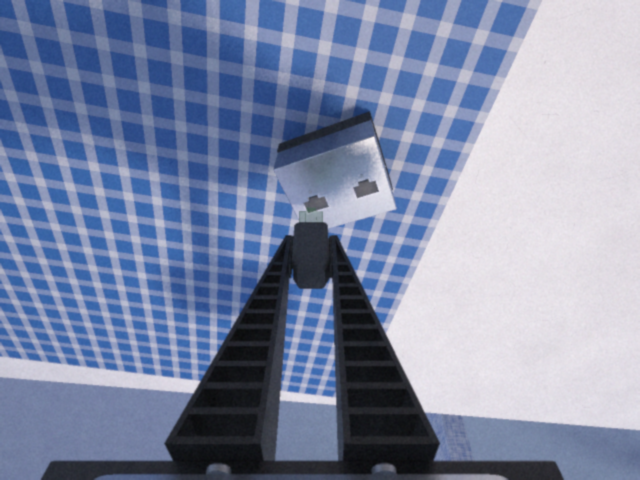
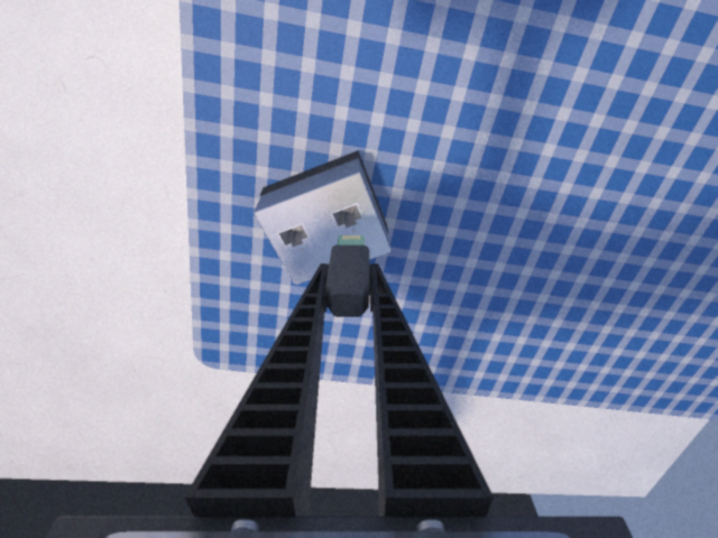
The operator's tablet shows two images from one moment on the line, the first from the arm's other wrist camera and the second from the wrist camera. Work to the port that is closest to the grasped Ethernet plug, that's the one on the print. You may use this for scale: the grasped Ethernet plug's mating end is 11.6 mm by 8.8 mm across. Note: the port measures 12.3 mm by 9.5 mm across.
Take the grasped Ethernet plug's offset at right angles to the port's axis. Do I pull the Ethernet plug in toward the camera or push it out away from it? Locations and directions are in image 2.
Pull it in toward the camera, 5 mm.
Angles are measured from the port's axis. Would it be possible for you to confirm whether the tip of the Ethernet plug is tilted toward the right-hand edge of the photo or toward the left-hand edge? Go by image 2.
It is tilted toward the right-hand edge.
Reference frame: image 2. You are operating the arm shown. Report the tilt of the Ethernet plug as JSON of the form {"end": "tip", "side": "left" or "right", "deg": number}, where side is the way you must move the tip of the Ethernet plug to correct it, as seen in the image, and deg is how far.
{"end": "tip", "side": "left", "deg": 3}
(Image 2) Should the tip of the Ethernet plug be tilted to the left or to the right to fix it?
The tip should be tilted to the left.
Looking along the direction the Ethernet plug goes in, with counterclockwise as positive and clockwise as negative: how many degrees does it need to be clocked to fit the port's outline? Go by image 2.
21°
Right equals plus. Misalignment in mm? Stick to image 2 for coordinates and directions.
2 mm
